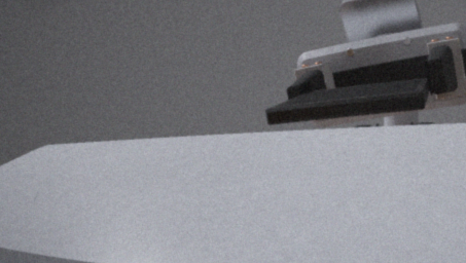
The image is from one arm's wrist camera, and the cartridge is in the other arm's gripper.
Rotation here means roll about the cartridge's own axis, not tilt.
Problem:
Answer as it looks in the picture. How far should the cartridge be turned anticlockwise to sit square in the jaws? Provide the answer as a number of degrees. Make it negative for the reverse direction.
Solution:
4
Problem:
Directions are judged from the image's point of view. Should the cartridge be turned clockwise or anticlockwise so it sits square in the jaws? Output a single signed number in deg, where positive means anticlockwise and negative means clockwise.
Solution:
4
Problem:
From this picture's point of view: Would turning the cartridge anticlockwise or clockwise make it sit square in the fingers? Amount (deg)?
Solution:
4° anticlockwise
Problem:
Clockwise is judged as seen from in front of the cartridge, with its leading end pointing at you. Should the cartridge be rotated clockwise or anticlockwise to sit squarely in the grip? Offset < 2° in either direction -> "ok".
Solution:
Anticlockwise
